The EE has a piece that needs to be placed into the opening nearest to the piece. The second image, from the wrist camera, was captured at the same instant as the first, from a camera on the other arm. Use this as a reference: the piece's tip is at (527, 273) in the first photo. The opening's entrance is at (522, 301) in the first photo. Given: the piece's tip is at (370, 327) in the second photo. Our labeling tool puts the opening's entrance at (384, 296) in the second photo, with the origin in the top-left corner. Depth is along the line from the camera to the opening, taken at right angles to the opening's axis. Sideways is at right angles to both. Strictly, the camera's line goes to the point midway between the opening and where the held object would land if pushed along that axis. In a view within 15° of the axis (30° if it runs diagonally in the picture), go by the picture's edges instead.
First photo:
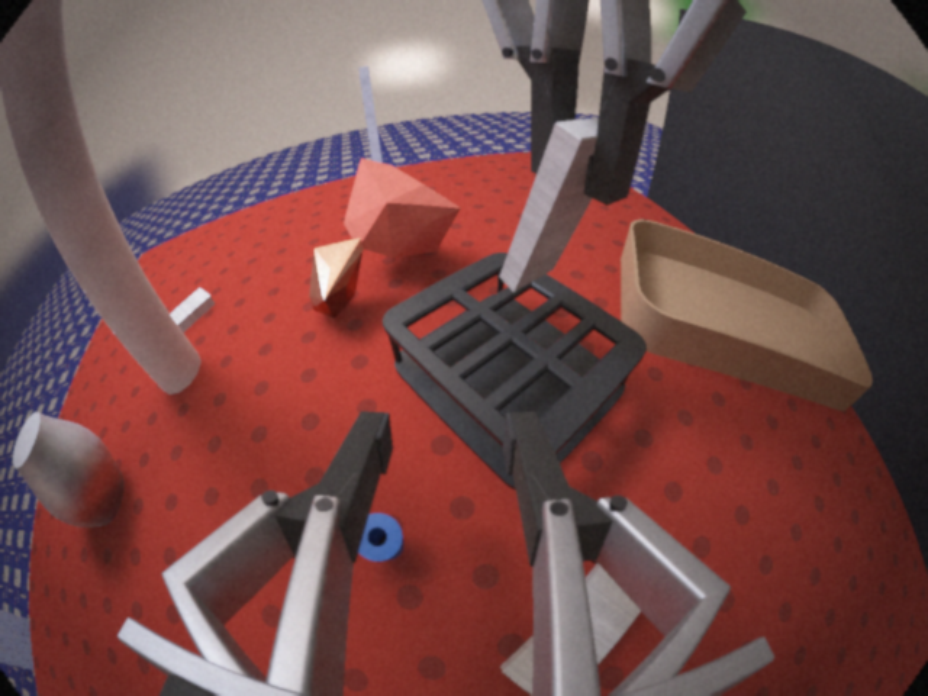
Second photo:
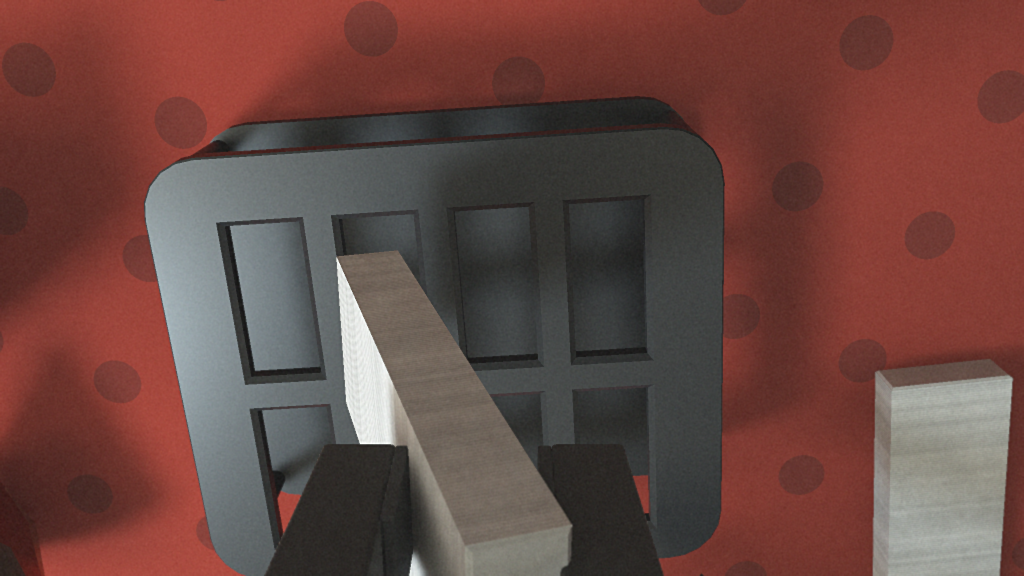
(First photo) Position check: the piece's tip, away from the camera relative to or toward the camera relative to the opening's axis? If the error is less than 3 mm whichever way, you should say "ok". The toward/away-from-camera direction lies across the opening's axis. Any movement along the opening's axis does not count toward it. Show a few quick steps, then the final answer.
The first photo: tip at (527, 273), opening at (522, 301)
The second photo: tip at (370, 327), opening at (384, 296)
Let g be the gap along the axis, d the offset away from the first photo's camera, and s the offset to the right in the first photo
s ≈ 0.6 mm
In the first photo it looks 14.9 mm out along the axis: 0.76 g + 0.65 d = 14.9
In the second photo it looks -0.4 mm across the axis (right is positive): -0.89 d + 0.46 s = -0.4
Solving: g = 19.0 mm, d = 0.8 mm
Final answer: ok
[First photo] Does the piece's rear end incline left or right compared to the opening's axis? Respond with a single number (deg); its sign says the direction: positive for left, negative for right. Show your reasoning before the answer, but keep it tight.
Tip at (527, 273)
50 mm back along its center line: (560, 202)
If it were straight, that would be at (535, 184)
The difference has a component of 24.9 px right
At about 2.34 px/mm, that's 24.9 / 2.34 = 10.6 mm
Its rear end leans asin(10.6 / 50) = 12° that way, so its tip points left
Final answer: -12
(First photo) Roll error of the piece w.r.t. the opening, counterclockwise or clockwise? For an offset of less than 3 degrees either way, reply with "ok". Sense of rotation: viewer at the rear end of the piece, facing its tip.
clockwise
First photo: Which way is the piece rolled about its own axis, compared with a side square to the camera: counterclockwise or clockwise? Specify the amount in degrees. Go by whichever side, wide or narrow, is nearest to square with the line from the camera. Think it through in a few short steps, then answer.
Across its tip, its midline runs from (521, 267) to (533, 280)
Square to the camera, that would run from (518, 269) to (535, 277)
So it's rolled about 28° clockwise
Final answer: clockwise, 28 degrees
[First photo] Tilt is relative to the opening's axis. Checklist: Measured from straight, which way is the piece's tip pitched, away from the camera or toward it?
The tip is pitched 13° away from the camera.
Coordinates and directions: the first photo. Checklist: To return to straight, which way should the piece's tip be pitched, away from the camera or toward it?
The tip should be pitched 13° toward the camera.
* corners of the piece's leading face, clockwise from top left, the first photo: (500, 277), (539, 257), (551, 270), (513, 291)
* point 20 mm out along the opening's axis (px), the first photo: (526, 272)
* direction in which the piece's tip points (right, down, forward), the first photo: [-0.13, 0.41, 0.90]
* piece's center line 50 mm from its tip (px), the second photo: (433, 465)
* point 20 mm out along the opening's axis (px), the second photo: (370, 334)
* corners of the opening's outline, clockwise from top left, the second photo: (337, 220), (412, 215), (428, 368), (358, 372)
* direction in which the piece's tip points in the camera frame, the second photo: [-0.31, -0.35, 0.88]
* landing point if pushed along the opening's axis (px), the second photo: (384, 292)
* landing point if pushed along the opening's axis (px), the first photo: (524, 300)
